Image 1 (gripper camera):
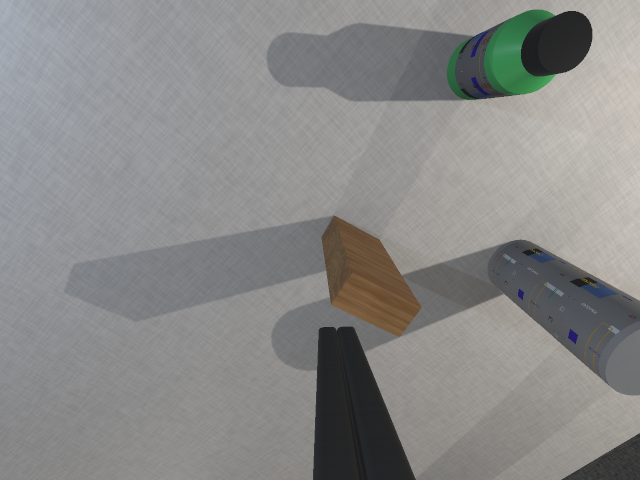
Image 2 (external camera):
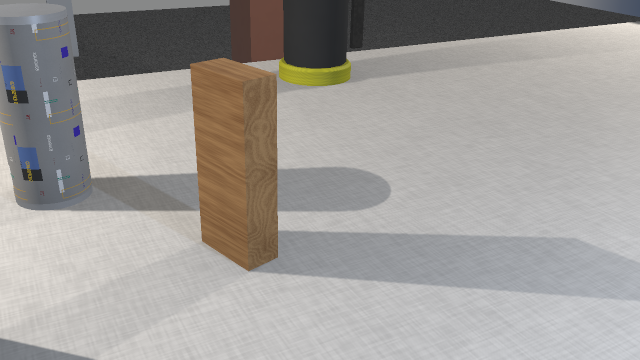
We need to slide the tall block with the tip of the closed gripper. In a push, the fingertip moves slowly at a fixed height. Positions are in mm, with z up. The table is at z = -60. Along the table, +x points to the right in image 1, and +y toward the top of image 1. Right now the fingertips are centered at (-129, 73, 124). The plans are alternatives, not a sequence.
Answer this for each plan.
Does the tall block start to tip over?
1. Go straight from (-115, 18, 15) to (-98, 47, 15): Yes
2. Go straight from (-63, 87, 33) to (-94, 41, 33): Yes
